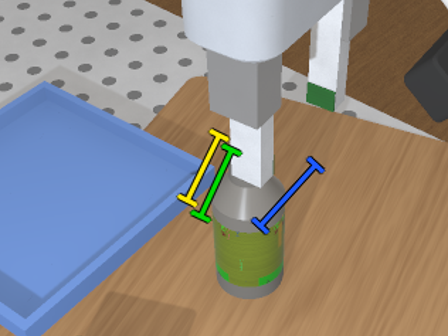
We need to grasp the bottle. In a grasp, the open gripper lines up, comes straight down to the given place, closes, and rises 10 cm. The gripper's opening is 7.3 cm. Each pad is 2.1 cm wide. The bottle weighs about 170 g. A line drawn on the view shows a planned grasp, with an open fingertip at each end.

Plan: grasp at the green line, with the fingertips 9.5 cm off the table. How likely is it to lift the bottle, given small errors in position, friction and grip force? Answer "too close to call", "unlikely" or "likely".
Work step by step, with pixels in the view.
Open fingertips: (200, 216) and (231, 149)
Way in: clear.
The fingers overlap it by 3.2 cm from their tips.
They meet a corner or a slope.
That's too steep for friction to hold.
Answer: unlikely
